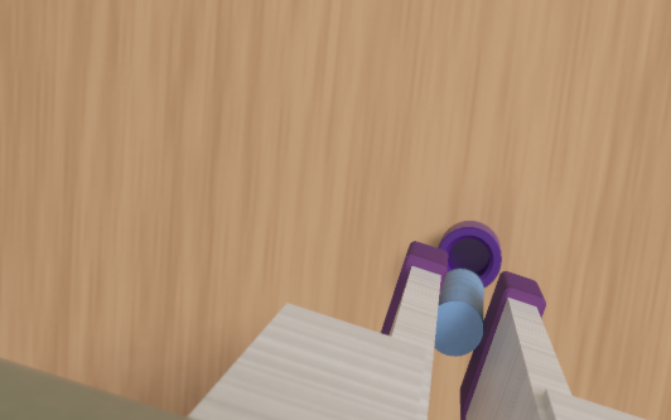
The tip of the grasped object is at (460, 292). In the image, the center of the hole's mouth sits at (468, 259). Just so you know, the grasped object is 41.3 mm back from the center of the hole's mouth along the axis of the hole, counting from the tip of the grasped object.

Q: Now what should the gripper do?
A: Move the grasped object 0.8 mm right. Then slide it straight in.
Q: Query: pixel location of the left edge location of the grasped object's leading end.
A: (436, 292)
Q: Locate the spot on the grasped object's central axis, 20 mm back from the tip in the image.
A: (457, 313)
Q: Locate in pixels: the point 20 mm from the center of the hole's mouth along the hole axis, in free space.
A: (466, 274)
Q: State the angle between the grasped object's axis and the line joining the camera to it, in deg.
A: 11
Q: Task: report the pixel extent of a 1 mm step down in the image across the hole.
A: 4.2
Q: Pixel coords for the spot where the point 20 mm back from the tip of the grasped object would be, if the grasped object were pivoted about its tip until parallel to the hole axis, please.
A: (457, 313)
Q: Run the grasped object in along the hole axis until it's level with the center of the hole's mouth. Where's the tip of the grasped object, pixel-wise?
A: (465, 259)
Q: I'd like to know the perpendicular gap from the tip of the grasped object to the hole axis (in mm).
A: 0.8
